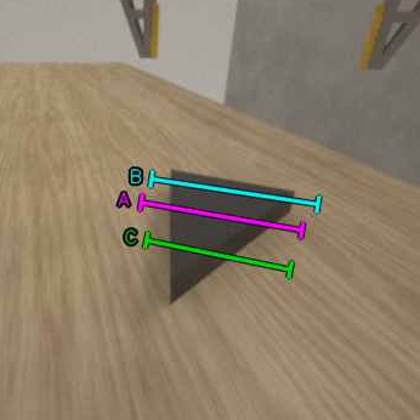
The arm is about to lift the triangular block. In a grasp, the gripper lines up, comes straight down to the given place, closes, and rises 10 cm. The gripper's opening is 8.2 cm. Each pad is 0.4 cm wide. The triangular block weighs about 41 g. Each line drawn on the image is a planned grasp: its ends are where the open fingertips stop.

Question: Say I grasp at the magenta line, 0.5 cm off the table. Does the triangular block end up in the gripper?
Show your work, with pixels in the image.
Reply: Open fingertips: (141, 202) and (301, 230)
Way in: clear.
The fingers overlap it by 0.7 cm from their tips.
Width at the pads: 4.9 cm
Once gripped, the pads press on it about 20° from head-on.
Weight: about 41 g
Center of mass: (214, 213), 0.2 cm horizontally from the middle of where it's gripped
The pads can hold that.
Answer: Yes.
